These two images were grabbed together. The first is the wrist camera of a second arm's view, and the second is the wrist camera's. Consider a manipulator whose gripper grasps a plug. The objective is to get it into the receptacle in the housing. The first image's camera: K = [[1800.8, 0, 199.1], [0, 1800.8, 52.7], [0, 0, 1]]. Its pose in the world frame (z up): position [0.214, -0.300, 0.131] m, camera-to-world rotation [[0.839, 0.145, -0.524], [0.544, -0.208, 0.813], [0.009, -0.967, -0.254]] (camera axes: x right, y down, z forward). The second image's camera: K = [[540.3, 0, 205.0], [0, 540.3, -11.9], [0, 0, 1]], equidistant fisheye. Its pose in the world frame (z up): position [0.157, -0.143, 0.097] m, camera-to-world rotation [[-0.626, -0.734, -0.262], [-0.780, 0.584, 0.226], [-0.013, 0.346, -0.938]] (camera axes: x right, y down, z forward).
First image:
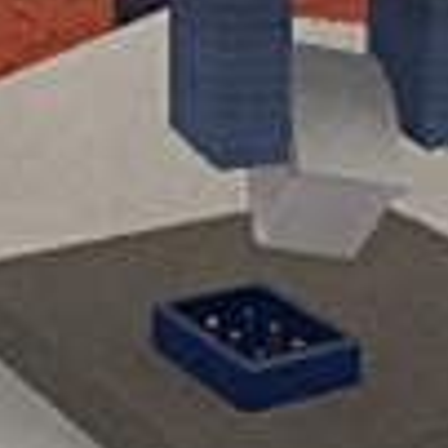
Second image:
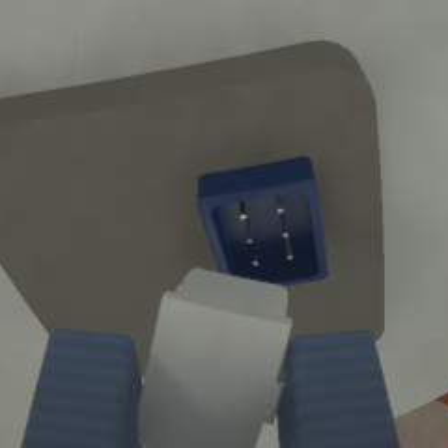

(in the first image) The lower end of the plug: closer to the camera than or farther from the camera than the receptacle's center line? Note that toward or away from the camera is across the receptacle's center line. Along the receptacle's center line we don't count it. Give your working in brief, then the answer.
The first image: leading end at (297, 191), receptacle at (254, 321)
The second image: leading end at (224, 339), receptacle at (268, 244)
Let g be the gap along the axis, d the offset away from the first image's camera, and s the offset to the right in the first image
s ≈ 5.4 mm
In the first image it looks 17.4 mm out along the axis: 0.92 g + 0.39 d = 17.4
In the second image it looks -7.7 mm across the axis (right is positive): -0.49 d - 0.87 s = -7.7
Solving: g = 16.3 mm, d = 6.1 mm
=> farther
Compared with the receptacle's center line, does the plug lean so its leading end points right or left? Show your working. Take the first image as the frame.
Leading end at (297, 191)
10 mm back along its center line: (325, 143)
If it were straight, that would be at (299, 120)
The difference has a component of 25.5 px right
At about 7.61 px/mm, that's 25.5 / 7.61 = 3.4 mm
Its back end leans asin(3.4 / 10) = 20° that way, so its leading end points left
=> left
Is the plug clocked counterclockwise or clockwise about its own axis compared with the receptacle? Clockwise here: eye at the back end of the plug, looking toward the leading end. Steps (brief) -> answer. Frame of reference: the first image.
Across its leading end, its midline runs from (247, 183) to (347, 199)
Matched to the receptacle, that would run from (252, 199) to (341, 183)
So it's rolled about 21° clockwise
=> clockwise
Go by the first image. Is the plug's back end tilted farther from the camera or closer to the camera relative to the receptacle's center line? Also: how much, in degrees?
closer, 29°
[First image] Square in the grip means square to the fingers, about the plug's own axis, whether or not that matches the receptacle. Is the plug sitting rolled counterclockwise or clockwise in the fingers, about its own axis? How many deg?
clockwise, 11°
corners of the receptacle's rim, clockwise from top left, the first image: (164, 304), (258, 283), (348, 338), (250, 362)
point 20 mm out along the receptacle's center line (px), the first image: (257, 178)
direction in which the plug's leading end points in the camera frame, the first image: [-0.32, 0.67, 0.67]
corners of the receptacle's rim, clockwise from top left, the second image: (208, 207), (306, 189), (320, 275), (234, 290)
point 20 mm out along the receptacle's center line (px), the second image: (278, 345)
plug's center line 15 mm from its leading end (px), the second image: (208, 385)
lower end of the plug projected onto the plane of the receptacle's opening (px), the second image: (223, 260)
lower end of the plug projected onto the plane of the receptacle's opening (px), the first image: (295, 304)
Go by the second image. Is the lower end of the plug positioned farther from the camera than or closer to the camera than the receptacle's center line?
farther
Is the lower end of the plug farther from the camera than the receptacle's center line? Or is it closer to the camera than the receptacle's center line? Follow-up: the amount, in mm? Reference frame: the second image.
farther, 3.2 mm
